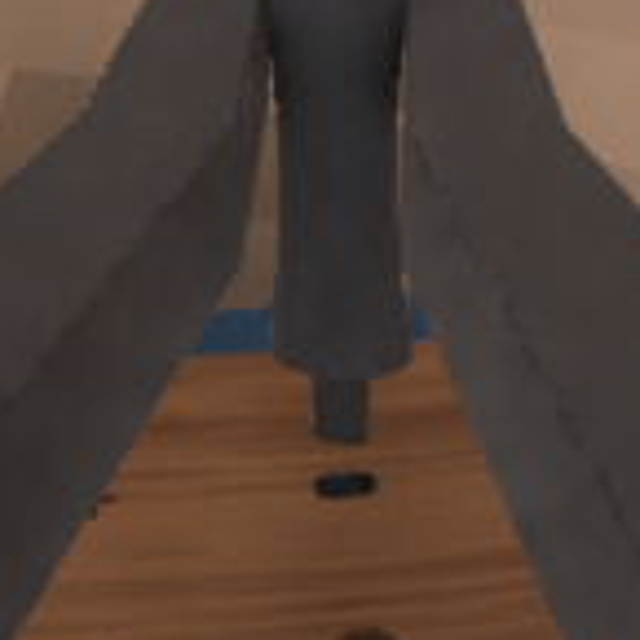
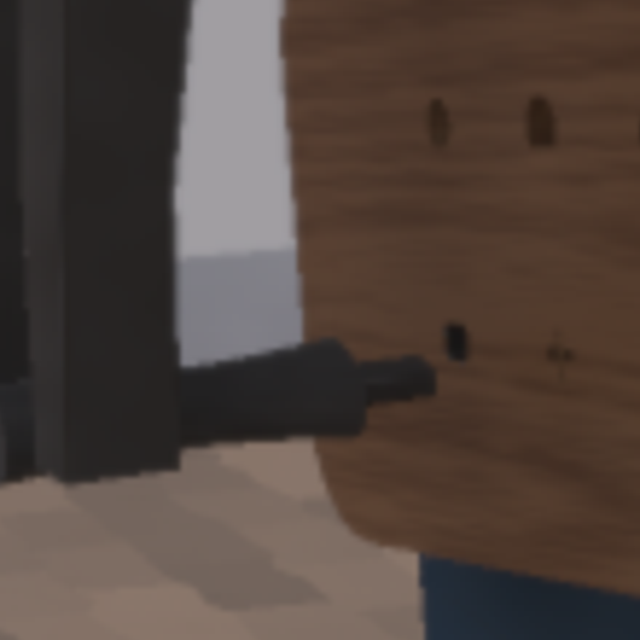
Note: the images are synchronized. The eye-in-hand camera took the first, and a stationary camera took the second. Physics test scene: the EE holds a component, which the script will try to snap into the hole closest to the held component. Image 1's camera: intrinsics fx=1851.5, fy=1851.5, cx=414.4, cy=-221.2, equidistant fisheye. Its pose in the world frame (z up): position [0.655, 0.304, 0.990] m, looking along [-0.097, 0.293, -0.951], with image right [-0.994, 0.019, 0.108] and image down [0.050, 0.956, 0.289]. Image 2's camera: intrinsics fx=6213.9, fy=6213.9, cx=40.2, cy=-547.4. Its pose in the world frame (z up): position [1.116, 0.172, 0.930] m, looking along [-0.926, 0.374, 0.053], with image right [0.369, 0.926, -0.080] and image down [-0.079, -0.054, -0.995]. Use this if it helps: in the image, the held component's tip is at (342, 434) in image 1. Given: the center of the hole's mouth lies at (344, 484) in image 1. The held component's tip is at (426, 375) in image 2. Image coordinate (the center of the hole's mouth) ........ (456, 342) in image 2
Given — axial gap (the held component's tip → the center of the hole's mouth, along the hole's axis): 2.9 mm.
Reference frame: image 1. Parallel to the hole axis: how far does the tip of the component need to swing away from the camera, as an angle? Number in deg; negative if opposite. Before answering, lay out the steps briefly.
If it were straight, the component would be seen about 53° from end-on
It's seen about 54° from end-on
Its tail end leans 54 - 53 = 1° further from the camera, so its tip points nearer to the camera
=> 1
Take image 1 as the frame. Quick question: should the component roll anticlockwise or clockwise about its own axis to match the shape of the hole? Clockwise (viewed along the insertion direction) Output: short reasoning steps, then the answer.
Across its tip, its midline runs from (315, 430) to (369, 438)
Matched to the hole, that would run from (314, 436) to (370, 433)
So it's rolled about 20° clockwise
=> anticlockwise
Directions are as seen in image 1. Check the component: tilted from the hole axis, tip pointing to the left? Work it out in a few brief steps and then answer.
Tip at (342, 434)
30 mm back along its center line: (335, 69)
If it were straight, that would be at (321, 73)
The difference has a component of 14.1 px to the right
At about 15.08 px/mm, that's 14.1 / 15.08 = 0.9 mm
Its tail end leans asin(0.9 / 30) = 2° that way, so its tip points to the left
=> yes
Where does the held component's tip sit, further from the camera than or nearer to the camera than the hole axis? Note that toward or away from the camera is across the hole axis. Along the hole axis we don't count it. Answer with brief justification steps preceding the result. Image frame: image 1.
Image 1: tip at (342, 434), hole at (344, 484)
Image 2: tip at (426, 375), hole at (456, 342)
Let g be the gap along the axis, d the offset away from image 1's camera, and s the offset to the right in image 1
s ≈ 0.0 mm
In image 1 it looks 3.7 mm out along the axis: 0.78 g + 0.63 d = 3.7
In image 2 it looks 2.4 mm across the axis (down is positive): 0.99 d - 0.14 s = 2.4
Solving: g = 2.8 mm, d = 2.4 mm
=> further
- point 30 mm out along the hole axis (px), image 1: (324, 128)
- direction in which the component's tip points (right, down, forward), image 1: [0.00, 0.96, 0.28]
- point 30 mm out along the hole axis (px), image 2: (121, 382)
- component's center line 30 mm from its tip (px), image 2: (86, 421)
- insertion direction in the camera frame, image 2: [0.92, -0.05, 0.38]
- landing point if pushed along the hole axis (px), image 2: (458, 371)
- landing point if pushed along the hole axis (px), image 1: (343, 464)
